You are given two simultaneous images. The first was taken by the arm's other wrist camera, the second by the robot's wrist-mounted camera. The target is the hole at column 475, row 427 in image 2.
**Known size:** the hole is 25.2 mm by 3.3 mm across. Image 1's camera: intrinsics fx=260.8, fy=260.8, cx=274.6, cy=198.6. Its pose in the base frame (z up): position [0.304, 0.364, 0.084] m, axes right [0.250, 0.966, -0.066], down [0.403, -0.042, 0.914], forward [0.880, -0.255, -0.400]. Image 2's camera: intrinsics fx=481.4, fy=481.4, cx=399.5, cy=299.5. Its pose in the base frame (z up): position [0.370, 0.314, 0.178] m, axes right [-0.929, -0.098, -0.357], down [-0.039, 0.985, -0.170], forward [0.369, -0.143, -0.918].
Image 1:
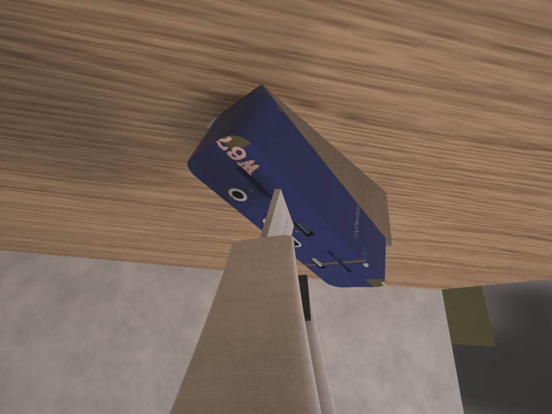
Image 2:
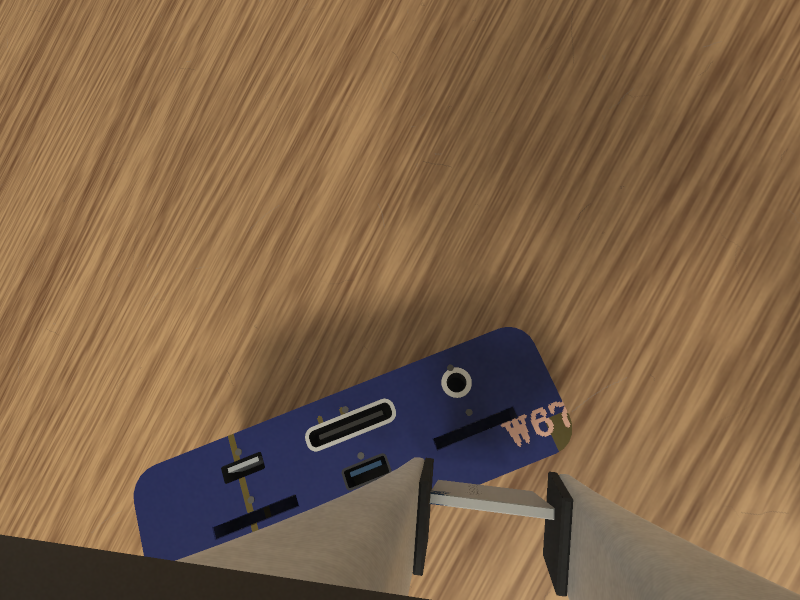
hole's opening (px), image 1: [258, 187]
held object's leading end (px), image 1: [285, 208]
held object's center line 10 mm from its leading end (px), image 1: [279, 231]
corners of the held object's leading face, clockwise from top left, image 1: [275, 188], [280, 188], [293, 225], [288, 225]
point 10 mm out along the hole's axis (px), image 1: [251, 205]
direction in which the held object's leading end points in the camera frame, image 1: [0.24, -0.80, 0.55]
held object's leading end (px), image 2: [484, 489]
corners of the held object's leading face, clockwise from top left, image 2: [438, 479], [532, 491], [532, 499], [437, 488]
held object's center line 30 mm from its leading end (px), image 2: [490, 504]
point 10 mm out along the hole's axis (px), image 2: [478, 426]
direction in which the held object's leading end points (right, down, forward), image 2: [0.13, 0.27, 0.95]
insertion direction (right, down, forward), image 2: [0.08, 0.29, 0.95]
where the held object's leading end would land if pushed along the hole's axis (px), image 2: [480, 486]
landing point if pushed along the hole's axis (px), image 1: [292, 185]
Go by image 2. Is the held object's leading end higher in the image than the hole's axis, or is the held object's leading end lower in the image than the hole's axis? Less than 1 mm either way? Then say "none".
lower
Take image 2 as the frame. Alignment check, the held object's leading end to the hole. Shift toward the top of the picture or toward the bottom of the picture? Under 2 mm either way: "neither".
up
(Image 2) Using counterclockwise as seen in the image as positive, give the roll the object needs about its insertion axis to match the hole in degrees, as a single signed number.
27
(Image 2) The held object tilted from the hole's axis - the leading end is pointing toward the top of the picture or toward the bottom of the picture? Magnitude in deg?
up, 1°
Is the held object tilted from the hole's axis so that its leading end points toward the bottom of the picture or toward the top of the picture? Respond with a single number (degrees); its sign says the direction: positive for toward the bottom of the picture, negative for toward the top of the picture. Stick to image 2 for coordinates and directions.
-1
